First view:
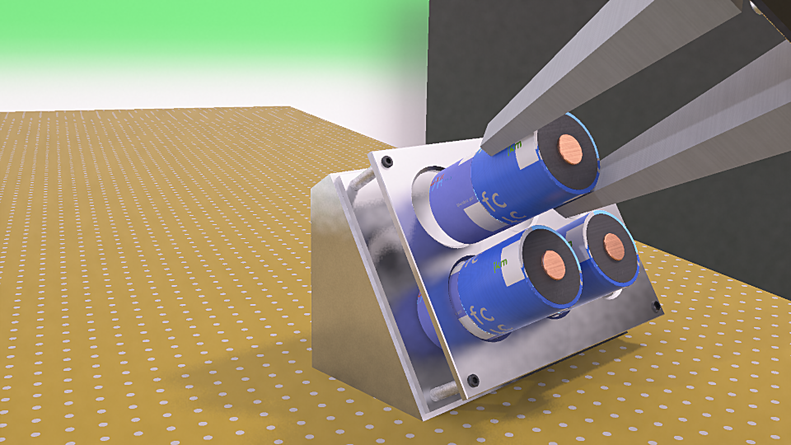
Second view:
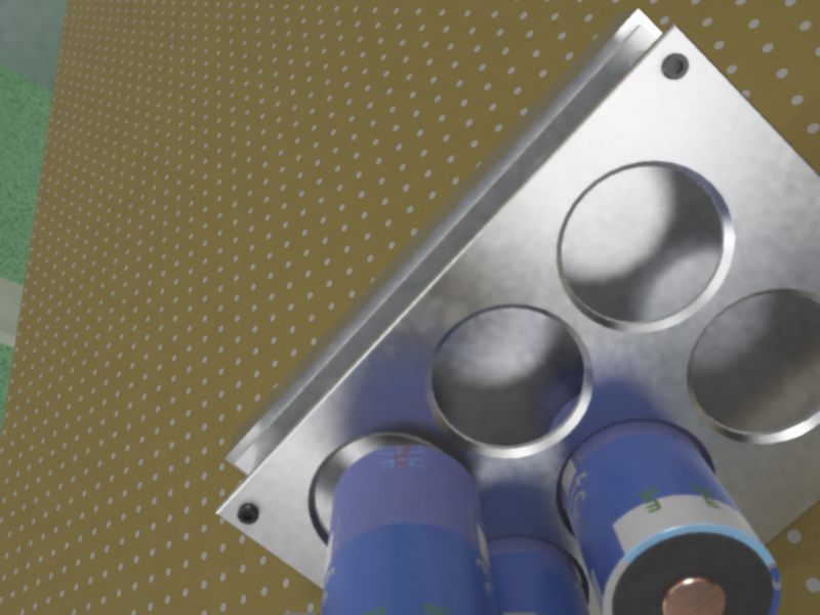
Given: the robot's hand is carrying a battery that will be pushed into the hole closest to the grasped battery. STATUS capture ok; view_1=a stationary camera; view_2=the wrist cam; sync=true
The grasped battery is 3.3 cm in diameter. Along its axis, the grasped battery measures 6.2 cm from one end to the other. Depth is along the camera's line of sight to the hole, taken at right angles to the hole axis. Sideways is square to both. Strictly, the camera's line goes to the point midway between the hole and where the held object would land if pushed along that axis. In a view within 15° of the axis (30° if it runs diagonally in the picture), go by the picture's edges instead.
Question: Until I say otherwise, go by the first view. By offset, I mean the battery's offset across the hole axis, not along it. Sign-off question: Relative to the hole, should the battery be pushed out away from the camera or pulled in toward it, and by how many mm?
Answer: In toward the camera, 3 mm
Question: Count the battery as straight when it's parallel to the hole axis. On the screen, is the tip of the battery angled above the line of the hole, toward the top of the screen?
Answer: Yes
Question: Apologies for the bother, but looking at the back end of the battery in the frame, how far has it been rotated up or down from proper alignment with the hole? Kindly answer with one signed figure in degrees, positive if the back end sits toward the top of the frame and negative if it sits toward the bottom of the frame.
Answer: -3°
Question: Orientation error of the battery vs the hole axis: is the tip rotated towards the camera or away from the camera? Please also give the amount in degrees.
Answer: 4° away
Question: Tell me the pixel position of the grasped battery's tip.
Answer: (460, 206)
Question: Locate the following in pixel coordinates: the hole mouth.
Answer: (446, 206)
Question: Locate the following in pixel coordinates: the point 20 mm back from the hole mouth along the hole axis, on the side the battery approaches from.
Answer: (478, 186)
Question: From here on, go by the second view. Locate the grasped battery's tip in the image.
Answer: (405, 505)
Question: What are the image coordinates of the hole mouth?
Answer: (387, 503)
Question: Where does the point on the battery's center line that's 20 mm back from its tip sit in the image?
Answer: (407, 567)
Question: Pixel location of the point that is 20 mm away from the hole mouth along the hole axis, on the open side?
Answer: (386, 557)
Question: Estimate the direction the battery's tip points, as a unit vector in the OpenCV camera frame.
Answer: [-0.02, -0.40, 0.92]
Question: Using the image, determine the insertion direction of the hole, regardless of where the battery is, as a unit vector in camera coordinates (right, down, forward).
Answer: [-0.01, -0.32, 0.95]
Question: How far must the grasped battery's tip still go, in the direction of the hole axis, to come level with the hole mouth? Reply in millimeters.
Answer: 4 mm
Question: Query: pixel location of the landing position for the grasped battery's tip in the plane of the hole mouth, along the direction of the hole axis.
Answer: (405, 497)
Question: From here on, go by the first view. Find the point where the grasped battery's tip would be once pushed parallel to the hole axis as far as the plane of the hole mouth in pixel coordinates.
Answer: (455, 209)
